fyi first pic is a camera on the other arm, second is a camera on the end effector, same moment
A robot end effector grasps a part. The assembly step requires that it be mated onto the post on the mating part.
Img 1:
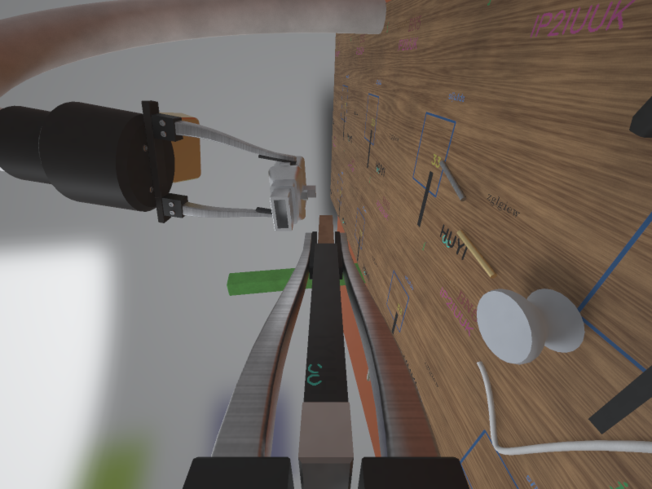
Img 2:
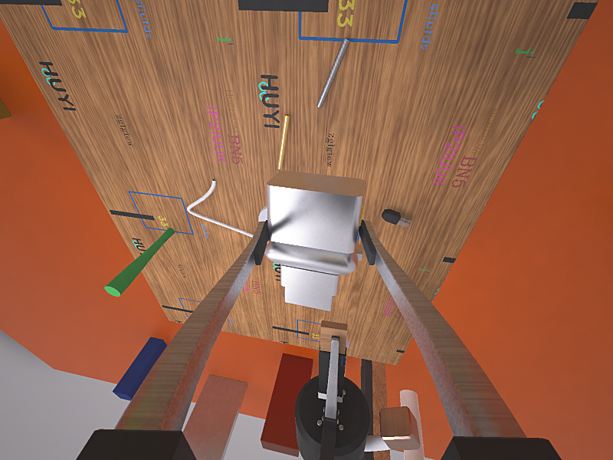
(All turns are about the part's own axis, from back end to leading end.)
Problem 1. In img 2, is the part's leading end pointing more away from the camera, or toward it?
away
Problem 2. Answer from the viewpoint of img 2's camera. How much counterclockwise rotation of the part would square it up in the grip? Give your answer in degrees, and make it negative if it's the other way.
12
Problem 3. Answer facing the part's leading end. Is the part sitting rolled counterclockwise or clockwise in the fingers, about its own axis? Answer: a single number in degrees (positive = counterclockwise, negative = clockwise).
12
